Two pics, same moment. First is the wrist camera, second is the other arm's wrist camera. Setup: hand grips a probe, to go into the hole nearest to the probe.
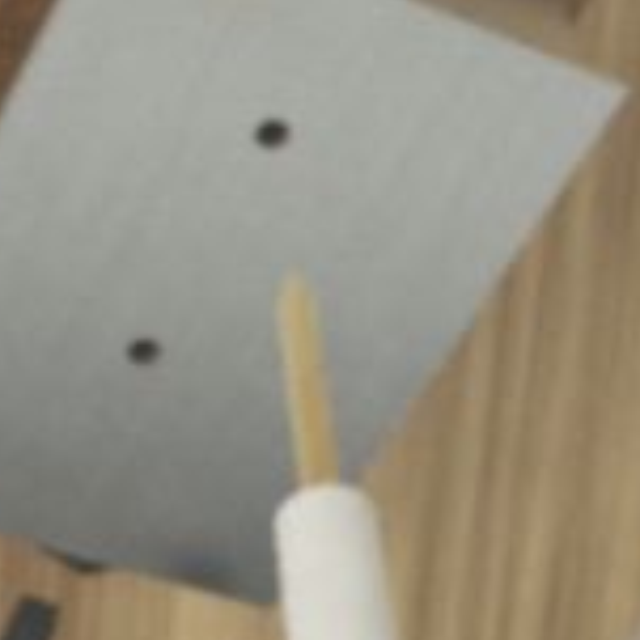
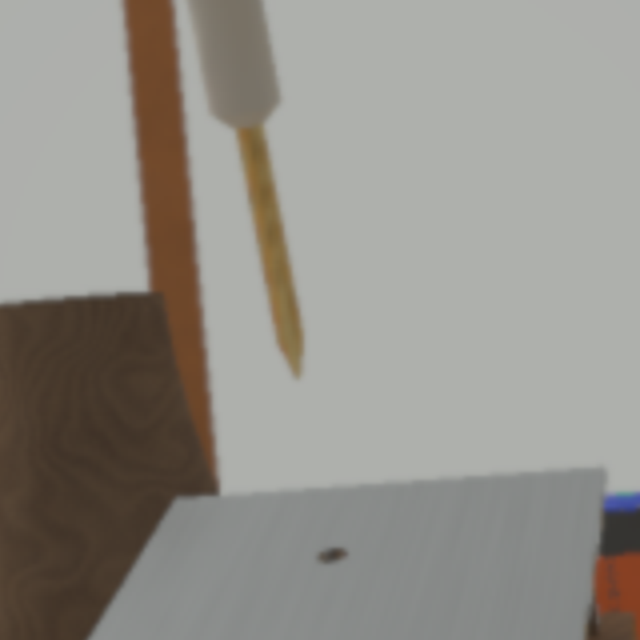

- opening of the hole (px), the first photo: [272, 134]
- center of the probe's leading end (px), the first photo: [292, 272]
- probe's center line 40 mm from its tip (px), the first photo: [332, 572]
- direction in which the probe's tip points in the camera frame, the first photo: [-0.12, -0.58, 0.80]
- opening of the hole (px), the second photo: [332, 555]
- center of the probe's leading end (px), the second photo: [298, 379]
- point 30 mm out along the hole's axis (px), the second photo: [289, 333]
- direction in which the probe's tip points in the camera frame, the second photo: [0.17, 0.93, 0.33]
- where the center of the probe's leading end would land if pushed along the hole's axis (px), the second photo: [332, 555]
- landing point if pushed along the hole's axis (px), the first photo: [273, 134]

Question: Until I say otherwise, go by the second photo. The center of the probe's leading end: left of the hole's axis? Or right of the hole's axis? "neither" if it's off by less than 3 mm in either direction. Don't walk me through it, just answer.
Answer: neither

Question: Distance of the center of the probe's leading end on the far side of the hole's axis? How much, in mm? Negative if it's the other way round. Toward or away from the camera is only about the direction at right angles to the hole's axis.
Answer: +0.1

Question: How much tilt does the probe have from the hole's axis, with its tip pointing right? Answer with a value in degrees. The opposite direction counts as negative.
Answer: 0
